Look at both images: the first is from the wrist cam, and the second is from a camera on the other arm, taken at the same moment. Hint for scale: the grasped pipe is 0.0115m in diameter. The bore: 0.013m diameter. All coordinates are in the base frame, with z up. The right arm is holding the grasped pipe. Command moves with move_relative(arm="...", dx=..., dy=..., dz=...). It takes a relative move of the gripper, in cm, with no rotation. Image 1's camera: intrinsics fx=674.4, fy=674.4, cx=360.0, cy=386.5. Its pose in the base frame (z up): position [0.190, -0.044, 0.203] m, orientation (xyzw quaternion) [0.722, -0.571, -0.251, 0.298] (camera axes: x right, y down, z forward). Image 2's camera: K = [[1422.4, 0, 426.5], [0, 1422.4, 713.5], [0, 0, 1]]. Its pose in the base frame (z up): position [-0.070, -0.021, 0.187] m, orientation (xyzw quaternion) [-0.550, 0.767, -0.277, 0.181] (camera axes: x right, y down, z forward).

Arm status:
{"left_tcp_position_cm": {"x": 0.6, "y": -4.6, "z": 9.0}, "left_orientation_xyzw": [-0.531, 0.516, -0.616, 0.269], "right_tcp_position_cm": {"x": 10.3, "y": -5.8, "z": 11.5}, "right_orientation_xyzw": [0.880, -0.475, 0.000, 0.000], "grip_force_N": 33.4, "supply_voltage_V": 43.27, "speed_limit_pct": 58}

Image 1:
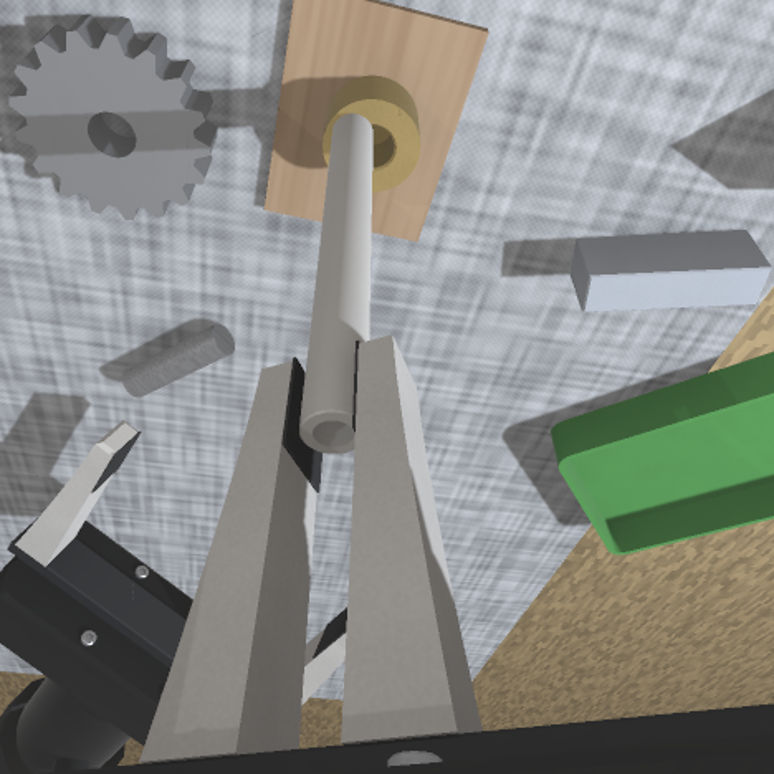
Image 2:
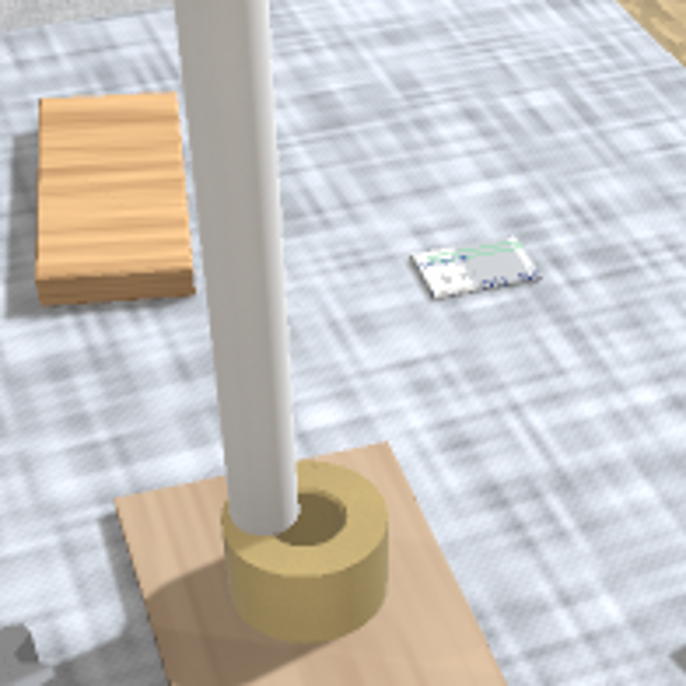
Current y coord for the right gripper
-5.8 cm
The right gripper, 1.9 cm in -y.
move_relative(arm="right", dx=0.0, dy=-1.9, dz=0.0)
